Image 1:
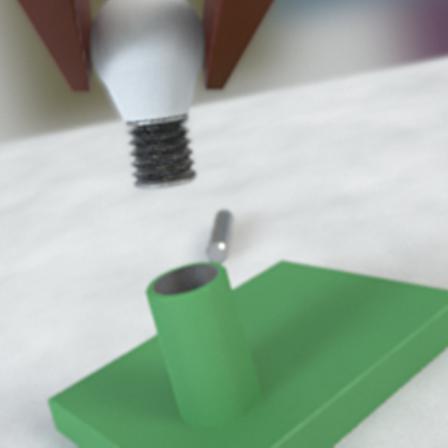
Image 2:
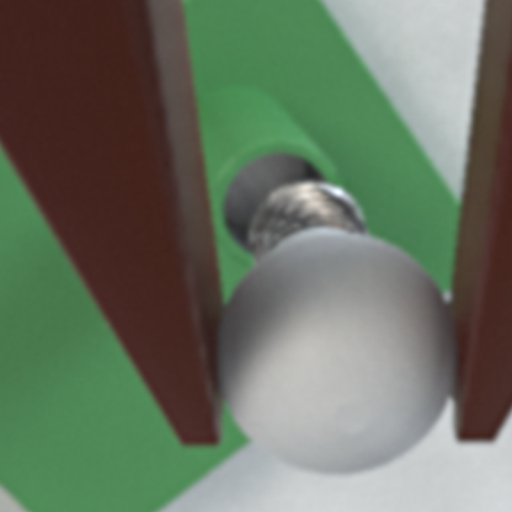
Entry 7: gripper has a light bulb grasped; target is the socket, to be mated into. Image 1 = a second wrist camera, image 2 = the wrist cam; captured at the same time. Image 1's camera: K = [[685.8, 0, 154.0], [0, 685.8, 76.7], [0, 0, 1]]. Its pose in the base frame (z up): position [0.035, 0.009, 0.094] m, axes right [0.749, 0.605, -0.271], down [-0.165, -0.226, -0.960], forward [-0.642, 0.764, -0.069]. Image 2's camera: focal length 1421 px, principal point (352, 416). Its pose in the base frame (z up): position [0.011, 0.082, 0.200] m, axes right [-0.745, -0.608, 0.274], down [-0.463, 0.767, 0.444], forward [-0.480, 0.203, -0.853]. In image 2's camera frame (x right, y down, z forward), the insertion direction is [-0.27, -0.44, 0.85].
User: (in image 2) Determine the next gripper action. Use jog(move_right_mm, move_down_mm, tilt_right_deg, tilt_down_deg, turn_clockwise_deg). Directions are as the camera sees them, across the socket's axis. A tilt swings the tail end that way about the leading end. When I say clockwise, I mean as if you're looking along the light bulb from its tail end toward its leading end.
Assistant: jog(1.4, 3.8, 8, -4, 0)
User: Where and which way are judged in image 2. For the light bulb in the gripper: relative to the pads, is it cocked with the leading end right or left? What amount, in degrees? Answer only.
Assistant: Left, 7 degrees
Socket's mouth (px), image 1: (185, 278)
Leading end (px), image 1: (165, 182)
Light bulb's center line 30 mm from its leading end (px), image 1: (144, 17)
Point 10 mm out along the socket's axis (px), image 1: (171, 228)
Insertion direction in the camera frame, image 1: [0.27, 0.96, 0.07]
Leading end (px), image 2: (307, 233)
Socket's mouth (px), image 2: (277, 206)
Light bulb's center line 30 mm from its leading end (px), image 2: (344, 381)
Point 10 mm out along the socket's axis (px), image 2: (298, 236)
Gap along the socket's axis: 19.5 mm
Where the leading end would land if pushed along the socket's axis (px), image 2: (264, 175)
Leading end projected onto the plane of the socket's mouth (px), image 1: (194, 284)
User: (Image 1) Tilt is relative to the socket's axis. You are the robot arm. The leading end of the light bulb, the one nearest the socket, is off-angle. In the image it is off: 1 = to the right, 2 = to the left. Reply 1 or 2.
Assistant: 2
